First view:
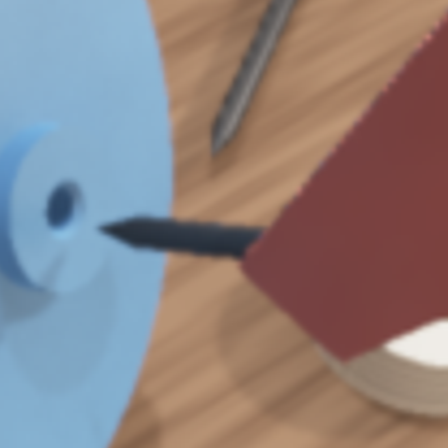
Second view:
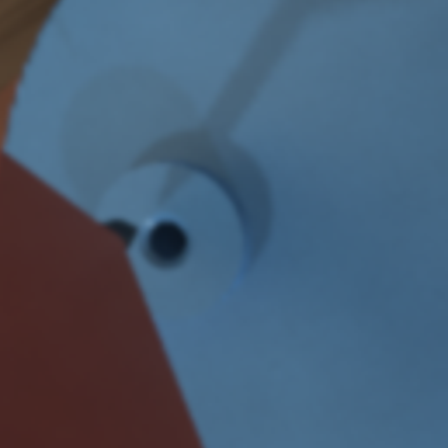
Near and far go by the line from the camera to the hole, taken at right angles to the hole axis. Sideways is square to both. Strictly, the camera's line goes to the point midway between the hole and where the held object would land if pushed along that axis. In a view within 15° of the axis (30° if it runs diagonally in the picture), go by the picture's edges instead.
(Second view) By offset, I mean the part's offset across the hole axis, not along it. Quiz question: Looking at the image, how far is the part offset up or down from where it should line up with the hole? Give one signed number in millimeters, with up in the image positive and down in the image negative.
+2.8 mm
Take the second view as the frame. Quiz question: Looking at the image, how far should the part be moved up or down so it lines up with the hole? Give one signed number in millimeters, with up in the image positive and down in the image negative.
-2.8 mm
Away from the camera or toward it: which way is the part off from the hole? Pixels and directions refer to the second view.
away
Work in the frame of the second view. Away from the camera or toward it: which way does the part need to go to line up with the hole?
toward
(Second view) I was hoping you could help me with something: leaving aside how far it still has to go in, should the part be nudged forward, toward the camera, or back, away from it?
forward
